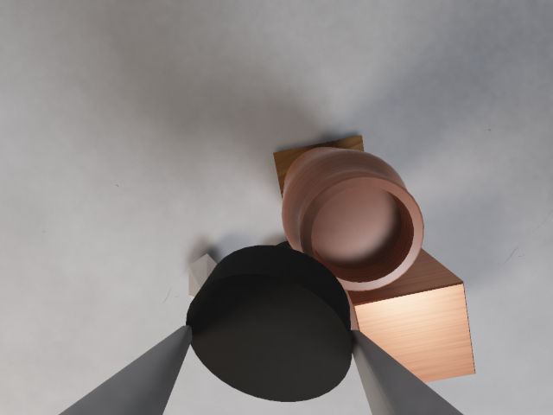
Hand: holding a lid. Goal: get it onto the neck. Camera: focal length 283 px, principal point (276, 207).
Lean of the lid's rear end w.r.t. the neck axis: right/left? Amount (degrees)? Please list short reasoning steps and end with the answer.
Leading end at (275, 307)
10 mm back along its center line: (268, 331)
If it were straight, that would be at (273, 326)
The difference has a component of 6.4 px left
At about 3.27 px/mm, that's 6.4 / 3.27 = 2.0 mm
Its rear end leans asin(2.0 / 10) = 12° that way, so its leading end points right
=> 12° left
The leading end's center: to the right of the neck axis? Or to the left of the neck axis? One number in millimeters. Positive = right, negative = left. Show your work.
Leading end at (275, 307), neck at (362, 236)
Gap along the axis ≈ 10.4 mm
Pushed straight on, it lands at (276, 291)
Its miss has a component of 96.1 px left
Scale that way ≈ 2.8 px/mm
Offset = 96.1 / 2.8 = 34.3 mm
=> -34.3
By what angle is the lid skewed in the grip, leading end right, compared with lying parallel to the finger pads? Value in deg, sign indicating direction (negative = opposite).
11
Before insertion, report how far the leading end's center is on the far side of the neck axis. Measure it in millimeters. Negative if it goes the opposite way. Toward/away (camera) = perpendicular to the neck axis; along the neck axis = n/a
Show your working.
Leading end at (275, 307), neck at (362, 236)
Gap along the axis ≈ 10.4 mm
Pushed straight on, it lands at (276, 291)
Its miss has a component of 36.0 px to the far side
Scale that way ≈ 2.59 px/mm
Offset = 36.0 / 2.59 = 13.9 mm
=> 13.9
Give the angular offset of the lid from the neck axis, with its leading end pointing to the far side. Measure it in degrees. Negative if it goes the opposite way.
-8
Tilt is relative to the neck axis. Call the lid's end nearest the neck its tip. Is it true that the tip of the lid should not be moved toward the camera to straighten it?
Yes
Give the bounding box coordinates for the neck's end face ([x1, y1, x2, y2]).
[302, 177, 422, 290]
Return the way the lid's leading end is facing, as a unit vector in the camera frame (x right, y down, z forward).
[0.20, -0.39, 0.90]
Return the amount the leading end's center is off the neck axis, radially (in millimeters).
37.0
